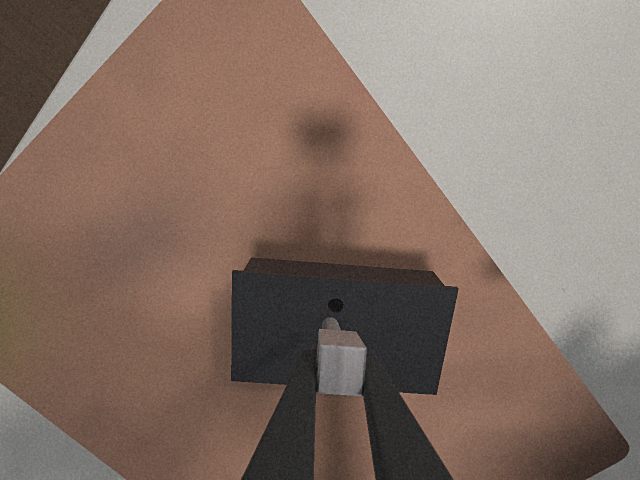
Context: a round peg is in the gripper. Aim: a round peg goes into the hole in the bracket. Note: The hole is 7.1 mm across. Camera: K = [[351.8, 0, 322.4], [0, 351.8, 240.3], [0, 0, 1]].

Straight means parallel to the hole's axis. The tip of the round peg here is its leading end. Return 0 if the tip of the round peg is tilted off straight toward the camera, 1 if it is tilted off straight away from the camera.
1

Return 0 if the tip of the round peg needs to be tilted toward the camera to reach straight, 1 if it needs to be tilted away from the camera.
0

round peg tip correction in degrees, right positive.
2

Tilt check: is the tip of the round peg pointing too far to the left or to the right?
left

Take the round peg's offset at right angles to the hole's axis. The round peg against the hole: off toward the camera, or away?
toward the camera

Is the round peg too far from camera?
No

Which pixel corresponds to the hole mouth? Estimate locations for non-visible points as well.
(335, 305)

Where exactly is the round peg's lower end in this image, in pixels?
(330, 325)

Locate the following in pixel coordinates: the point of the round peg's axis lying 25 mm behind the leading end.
(333, 338)

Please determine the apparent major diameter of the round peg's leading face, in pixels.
17

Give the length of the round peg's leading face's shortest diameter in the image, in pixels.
16

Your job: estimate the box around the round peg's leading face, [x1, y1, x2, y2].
[321, 317, 338, 333]

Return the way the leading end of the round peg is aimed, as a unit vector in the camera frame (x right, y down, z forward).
[-0.02, 0.08, 1.00]

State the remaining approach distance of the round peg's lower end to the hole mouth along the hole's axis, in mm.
22.7 mm

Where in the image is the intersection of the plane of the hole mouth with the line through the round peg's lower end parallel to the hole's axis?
(329, 299)

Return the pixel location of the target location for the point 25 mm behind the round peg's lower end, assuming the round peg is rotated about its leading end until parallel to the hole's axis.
(331, 366)
